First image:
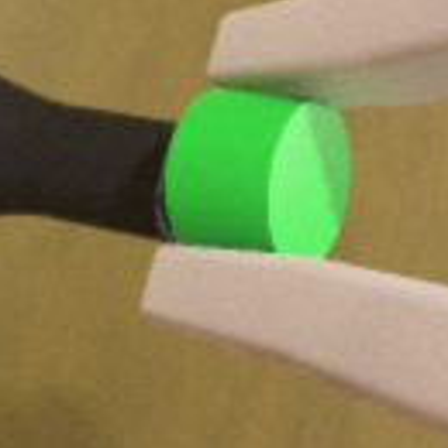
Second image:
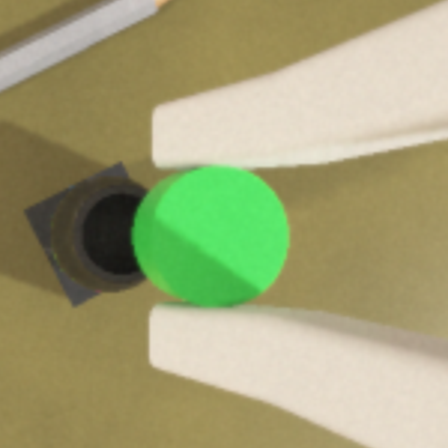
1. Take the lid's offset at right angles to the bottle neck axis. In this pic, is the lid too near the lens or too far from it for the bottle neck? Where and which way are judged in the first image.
Too near

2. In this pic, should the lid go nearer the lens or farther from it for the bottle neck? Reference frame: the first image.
Farther

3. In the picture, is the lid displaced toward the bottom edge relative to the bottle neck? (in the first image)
No

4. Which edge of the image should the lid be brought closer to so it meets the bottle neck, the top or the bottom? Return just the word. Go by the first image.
bottom

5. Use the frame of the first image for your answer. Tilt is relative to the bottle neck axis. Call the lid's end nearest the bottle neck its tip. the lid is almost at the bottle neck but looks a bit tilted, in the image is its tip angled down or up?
its tip is angled down.

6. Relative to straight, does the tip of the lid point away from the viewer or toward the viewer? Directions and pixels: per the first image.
away

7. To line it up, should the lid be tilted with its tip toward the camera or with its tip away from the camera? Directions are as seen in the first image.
Tilt it 6° with its tip toward the camera.

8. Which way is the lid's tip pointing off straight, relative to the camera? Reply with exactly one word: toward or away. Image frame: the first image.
away
